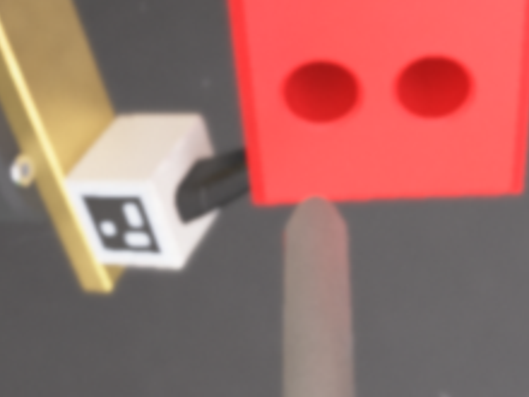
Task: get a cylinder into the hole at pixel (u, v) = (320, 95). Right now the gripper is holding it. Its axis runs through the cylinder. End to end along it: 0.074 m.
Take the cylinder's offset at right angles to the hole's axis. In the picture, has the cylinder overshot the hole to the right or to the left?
It has overshot to the left.

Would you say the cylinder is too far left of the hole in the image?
Yes

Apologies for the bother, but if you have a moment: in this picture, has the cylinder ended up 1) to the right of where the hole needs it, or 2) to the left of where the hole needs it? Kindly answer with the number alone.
2

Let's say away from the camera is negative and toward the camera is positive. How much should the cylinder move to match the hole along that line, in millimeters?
+9 mm
